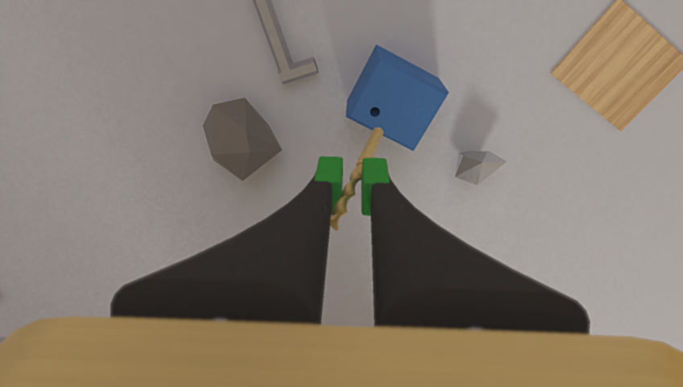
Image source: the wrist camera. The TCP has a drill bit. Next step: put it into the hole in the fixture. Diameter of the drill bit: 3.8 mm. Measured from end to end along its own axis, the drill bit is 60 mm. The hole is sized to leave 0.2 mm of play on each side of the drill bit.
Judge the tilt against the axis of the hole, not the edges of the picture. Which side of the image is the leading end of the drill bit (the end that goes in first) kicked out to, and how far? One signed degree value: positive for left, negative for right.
-13°
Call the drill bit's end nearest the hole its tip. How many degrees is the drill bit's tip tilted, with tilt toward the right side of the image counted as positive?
13°
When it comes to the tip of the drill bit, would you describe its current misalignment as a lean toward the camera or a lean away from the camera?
Toward
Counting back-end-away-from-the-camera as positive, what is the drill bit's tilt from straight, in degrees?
4 degrees
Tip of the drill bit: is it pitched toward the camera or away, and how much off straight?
Toward, 4°
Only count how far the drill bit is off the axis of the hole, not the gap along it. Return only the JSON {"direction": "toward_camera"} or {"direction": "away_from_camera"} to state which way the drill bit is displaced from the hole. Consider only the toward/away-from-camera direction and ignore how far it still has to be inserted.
{"direction": "toward_camera"}
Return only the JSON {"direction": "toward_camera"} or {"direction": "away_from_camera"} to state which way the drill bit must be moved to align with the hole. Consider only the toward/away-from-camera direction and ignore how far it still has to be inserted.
{"direction": "away_from_camera"}
